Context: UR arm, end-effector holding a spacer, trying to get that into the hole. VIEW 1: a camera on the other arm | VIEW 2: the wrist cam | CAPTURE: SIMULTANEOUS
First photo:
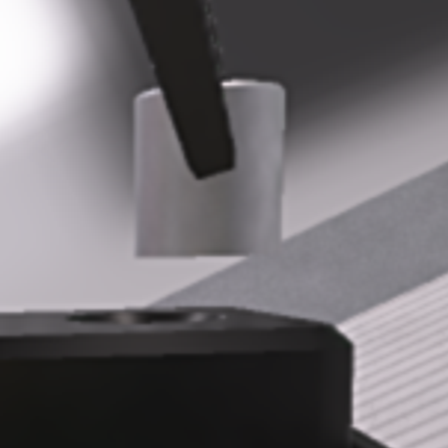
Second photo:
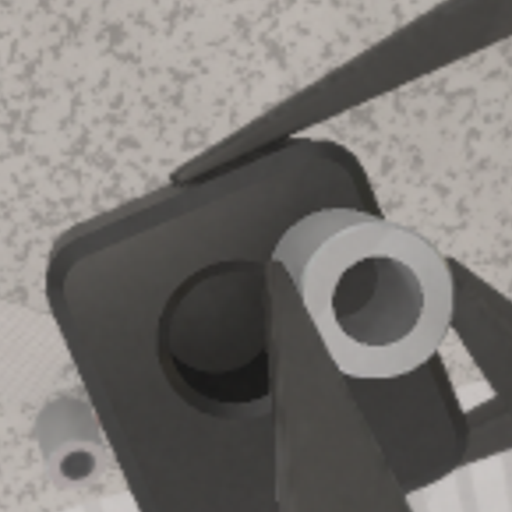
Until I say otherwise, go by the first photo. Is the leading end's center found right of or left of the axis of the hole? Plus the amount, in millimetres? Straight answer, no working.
8 mm right

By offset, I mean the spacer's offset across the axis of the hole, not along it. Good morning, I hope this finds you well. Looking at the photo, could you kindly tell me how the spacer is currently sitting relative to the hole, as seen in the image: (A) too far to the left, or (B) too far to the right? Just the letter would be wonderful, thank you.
B
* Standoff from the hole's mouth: 8 mm
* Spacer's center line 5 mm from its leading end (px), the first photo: (206, 214)
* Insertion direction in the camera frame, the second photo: [0.00, -0.10, 0.99]

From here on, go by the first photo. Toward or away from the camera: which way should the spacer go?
Away from the camera

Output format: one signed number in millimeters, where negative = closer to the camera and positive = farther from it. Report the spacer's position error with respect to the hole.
-12
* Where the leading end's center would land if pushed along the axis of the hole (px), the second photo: (323, 269)
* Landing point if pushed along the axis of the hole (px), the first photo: (205, 324)

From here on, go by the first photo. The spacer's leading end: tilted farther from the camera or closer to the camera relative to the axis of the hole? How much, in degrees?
0.0 degrees
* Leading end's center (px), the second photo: (337, 278)
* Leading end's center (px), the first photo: (206, 255)
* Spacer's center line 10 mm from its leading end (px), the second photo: (356, 289)
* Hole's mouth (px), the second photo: (237, 340)
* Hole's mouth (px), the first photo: (142, 317)
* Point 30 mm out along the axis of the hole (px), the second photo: (276, 390)
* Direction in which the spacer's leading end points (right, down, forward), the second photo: [0.00, -0.10, 0.99]

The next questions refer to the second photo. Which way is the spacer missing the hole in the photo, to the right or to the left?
It's missing it to the right.

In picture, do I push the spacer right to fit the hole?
No
